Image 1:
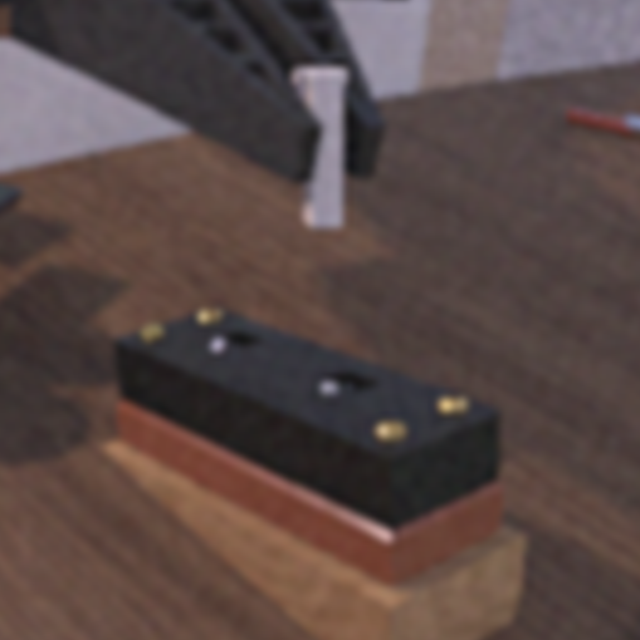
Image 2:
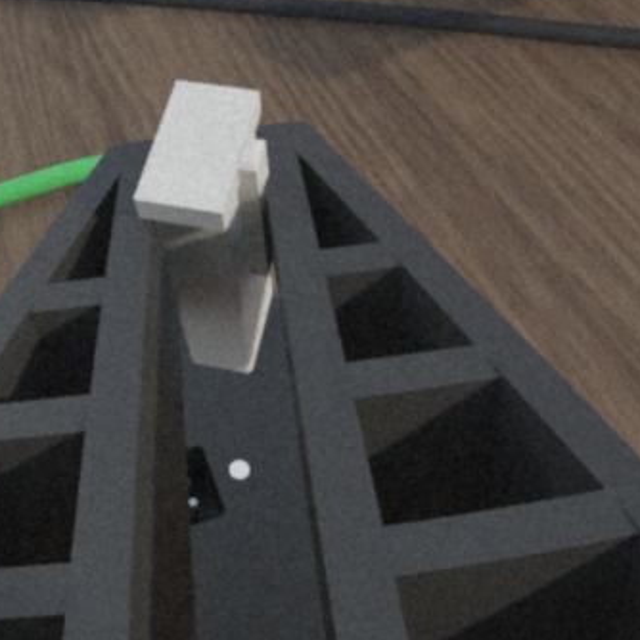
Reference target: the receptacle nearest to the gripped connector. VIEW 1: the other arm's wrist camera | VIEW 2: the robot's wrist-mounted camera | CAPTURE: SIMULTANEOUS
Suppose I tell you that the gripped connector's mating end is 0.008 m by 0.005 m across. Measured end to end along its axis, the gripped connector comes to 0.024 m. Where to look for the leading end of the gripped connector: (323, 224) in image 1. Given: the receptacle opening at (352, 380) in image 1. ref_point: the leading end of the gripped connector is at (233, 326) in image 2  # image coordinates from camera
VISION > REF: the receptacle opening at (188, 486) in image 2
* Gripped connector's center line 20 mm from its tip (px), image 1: (323, 98)
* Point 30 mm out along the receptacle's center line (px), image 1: (348, 207)
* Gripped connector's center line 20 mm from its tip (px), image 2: (206, 185)
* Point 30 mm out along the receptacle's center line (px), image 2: (163, 343)
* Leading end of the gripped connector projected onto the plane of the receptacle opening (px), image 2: (241, 464)
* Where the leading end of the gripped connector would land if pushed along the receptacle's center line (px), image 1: (328, 391)
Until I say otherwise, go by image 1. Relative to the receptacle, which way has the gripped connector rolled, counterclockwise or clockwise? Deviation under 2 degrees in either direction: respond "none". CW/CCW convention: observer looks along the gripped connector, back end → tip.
Clockwise
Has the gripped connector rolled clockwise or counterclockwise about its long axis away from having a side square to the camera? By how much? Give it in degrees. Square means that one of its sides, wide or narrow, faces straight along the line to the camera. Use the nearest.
Unclear from this view: probably between 12 degrees clockwise and 33 degrees counterclockwise. I'd look again from closer, or from another side.
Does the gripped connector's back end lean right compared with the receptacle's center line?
Yes
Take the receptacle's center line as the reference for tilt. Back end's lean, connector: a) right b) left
a
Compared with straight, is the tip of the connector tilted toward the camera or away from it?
The tip is tilted 5° toward the camera.
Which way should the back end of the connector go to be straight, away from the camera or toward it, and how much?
Toward the camera, 5 degrees.
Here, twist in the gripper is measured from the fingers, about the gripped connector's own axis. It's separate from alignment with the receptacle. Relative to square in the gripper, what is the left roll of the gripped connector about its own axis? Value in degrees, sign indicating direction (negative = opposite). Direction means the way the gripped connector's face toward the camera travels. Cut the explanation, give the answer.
19
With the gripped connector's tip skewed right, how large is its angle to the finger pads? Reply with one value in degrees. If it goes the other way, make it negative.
0
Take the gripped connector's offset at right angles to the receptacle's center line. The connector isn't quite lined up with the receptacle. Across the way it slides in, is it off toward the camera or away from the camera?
toward
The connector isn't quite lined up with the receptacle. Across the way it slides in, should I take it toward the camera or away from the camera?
away
